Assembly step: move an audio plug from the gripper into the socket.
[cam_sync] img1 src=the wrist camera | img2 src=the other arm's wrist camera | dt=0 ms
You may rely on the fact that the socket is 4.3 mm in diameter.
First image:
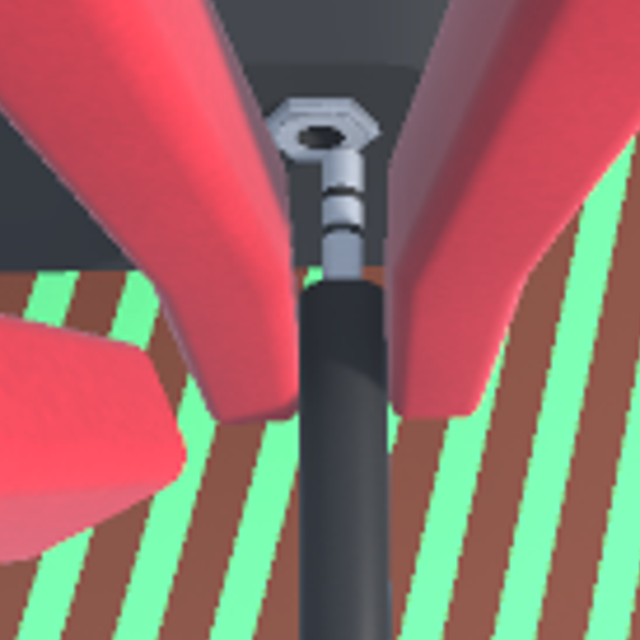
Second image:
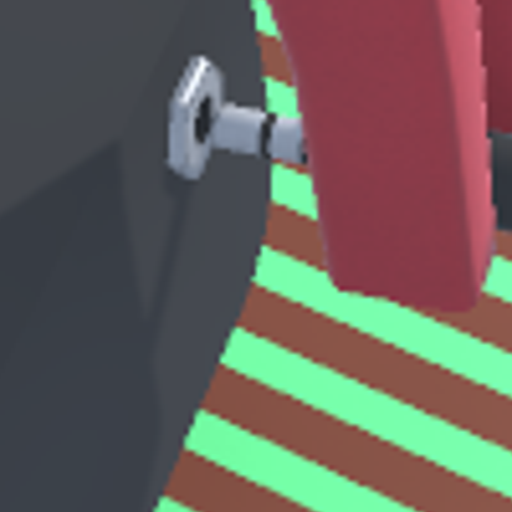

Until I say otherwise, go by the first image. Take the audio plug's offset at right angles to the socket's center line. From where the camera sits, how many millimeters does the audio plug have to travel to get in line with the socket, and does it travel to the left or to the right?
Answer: 2 mm, to the left

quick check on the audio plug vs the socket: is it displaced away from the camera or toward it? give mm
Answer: away from the camera, 2 mm
